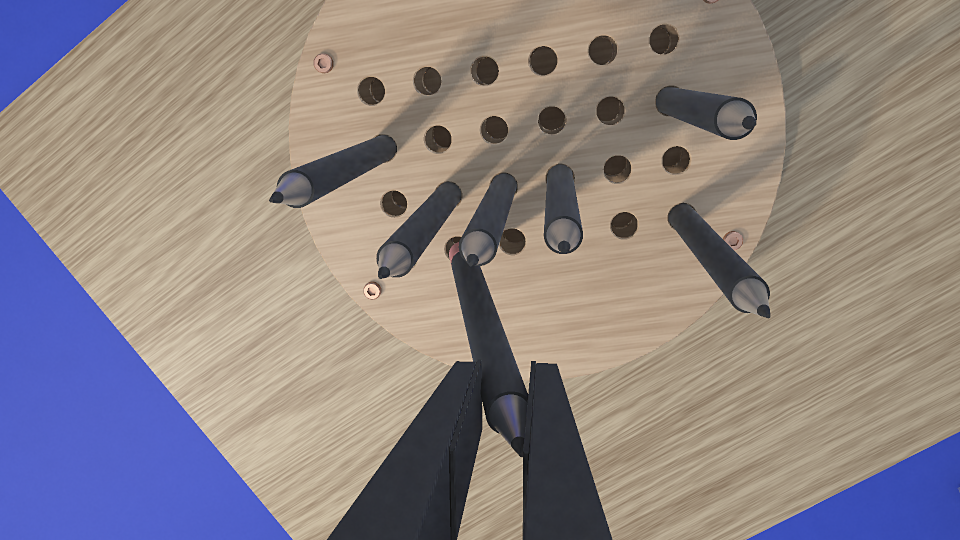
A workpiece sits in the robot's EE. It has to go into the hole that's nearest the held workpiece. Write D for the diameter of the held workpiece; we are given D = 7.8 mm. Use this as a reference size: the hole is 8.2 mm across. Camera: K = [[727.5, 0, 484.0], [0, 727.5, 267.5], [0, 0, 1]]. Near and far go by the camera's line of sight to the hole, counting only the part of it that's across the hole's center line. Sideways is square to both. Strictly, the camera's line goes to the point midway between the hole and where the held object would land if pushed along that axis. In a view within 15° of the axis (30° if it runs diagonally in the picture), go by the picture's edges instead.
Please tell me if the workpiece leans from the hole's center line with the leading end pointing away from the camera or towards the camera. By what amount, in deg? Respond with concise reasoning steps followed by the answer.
Leading end at [461, 253]
50 mm back along its center line: [477, 304]
If it were straight, that would be at [436, 304]
The difference has a component of 17.5 px towards the camera
At about 3.99 px/mm, that's 17.5 / 3.99 = 4.4 mm
Its back end leans asin(4.4 / 50) = 5° that way, so its leading end points away from the camera
Answer: 5° away
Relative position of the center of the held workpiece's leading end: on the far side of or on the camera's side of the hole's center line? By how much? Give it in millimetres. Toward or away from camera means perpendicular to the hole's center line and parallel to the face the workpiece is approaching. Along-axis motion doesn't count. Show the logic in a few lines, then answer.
Leading end at [461, 253], hole at [458, 249]
Gap along the axis ≈ 7.6 mm
Pushed straight in, it lands at [464, 247]
Its miss has a component of 4.7 px towards the camera
Scale that way ≈ 3.08 px/mm
Offset = 4.7 / 3.08 = 1.5 mm
Answer: 1.5 mm to the camera's side
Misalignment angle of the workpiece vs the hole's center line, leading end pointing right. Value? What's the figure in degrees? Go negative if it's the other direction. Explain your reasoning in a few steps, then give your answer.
Leading end at [461, 253]
50 mm back along its center line: [477, 304]
If it were straight, that would be at [436, 304]
The difference has a component of 36.3 px right
At about 4.22 px/mm, that's 36.3 / 4.22 = 8.6 mm
Its back end leans asin(8.6 / 50) = 10° that way, so its leading end points left
Answer: -10
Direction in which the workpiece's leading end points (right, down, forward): [-0.10, -0.26, 0.96]
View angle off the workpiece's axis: 15°
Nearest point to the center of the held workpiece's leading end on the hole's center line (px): [454, 255]
